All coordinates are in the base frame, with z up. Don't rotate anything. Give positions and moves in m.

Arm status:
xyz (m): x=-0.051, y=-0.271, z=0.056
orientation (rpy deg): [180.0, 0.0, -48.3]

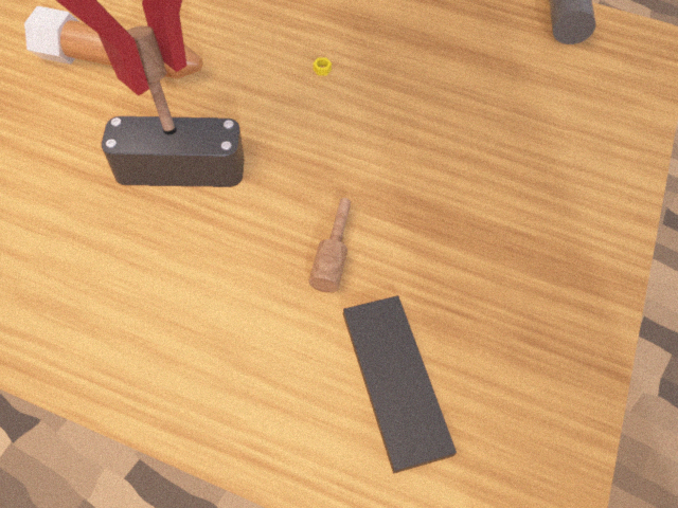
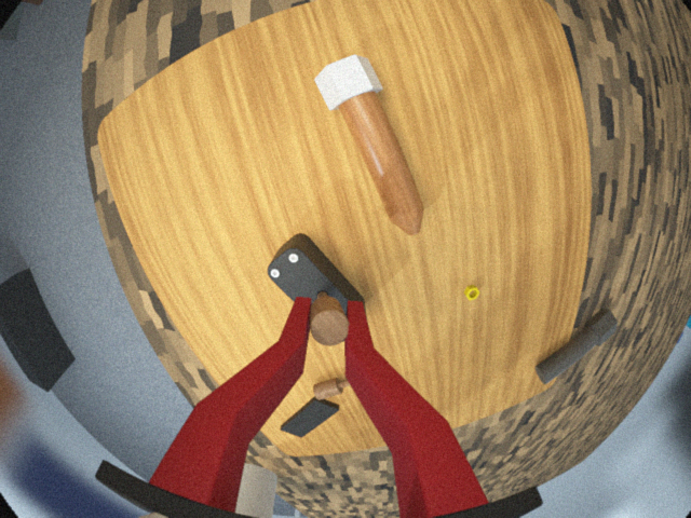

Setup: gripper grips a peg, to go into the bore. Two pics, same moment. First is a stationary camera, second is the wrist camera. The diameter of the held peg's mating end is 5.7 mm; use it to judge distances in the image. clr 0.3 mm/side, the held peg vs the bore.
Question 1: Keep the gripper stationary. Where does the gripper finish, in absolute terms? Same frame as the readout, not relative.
x=-0.051, y=-0.271, z=0.056

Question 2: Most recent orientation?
[180.0, 0.0, -48.3]

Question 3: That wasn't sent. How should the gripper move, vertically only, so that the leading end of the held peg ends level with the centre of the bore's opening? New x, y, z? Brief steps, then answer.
Now at x=-0.051, y=-0.271, z=0.056
Move by x=0.000, y=0.000, z=-0.001
x: -0.051 + 0.000 = -0.051
y: -0.271 + 0.000 = -0.271
z: 0.056 - 0.001 = 0.055
=> x=-0.051, y=-0.271, z=0.055
